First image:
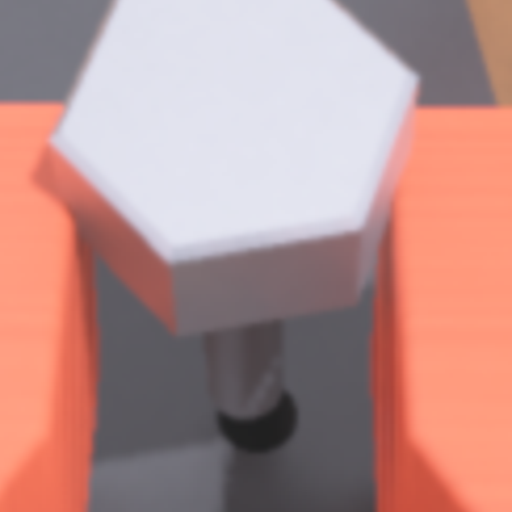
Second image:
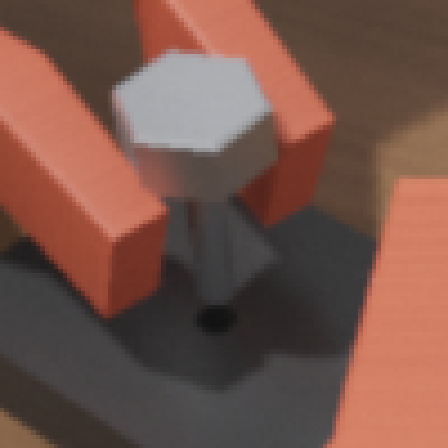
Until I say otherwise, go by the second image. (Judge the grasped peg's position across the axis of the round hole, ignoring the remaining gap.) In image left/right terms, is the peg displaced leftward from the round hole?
No
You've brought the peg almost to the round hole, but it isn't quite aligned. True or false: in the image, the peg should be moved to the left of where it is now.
True
